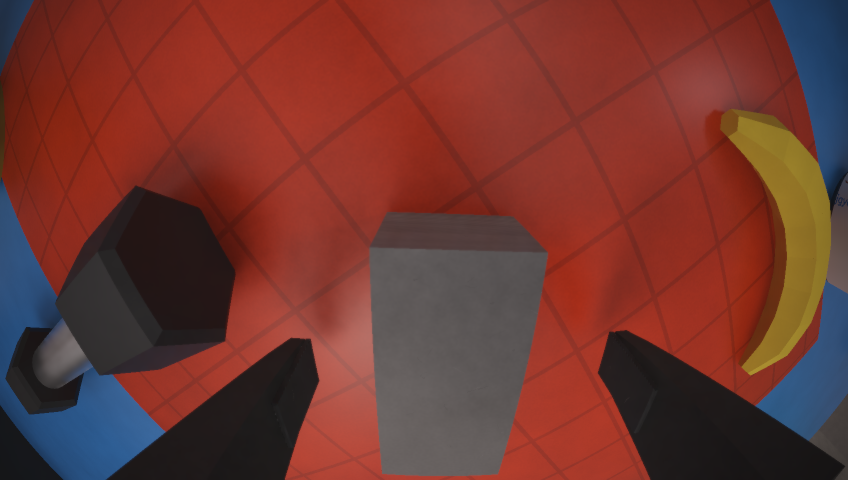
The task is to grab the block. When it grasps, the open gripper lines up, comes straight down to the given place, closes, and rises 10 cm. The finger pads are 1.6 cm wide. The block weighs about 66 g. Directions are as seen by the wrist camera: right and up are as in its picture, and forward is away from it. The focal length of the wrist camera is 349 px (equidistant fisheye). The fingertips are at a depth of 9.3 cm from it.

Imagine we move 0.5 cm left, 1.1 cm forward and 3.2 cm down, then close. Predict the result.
It's held firmly, and lifts cleanly.
